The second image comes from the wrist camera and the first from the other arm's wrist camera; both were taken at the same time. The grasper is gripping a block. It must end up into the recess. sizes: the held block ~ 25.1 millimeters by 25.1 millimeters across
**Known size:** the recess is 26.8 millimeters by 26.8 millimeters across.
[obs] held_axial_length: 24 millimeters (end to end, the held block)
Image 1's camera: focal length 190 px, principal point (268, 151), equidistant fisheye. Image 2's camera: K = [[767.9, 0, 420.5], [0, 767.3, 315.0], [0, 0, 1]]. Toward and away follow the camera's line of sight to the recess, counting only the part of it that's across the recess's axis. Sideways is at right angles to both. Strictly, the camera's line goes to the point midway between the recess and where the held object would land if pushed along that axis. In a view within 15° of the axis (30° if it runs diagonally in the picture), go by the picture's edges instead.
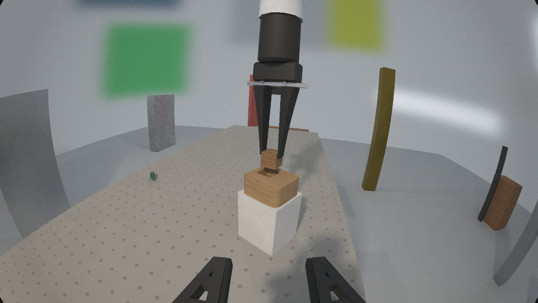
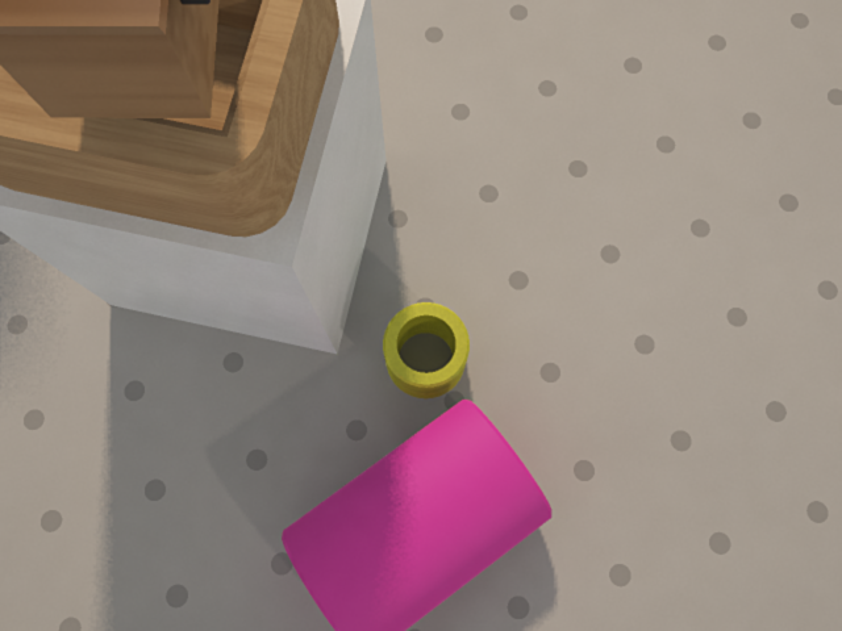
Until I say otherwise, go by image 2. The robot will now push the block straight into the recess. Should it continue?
No. Twist the block 12° clockwise, as seen from its rear end. Move the block 4.5 mm to the right and 5.0 mm further from the camera. Then slide it straight in.
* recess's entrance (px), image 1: (268, 171)
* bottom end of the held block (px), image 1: (271, 166)
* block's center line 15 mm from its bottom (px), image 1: (272, 156)
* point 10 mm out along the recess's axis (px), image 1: (268, 165)
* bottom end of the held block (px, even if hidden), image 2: (139, 49)
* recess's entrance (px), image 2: (166, 41)
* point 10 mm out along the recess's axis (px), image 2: (146, 4)
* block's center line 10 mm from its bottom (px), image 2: (115, 11)
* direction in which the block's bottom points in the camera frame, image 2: [0.00, 0.23, 0.97]
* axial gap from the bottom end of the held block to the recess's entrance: 7.6 mm
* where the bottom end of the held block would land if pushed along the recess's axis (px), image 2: (155, 75)
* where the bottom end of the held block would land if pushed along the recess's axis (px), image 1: (271, 170)
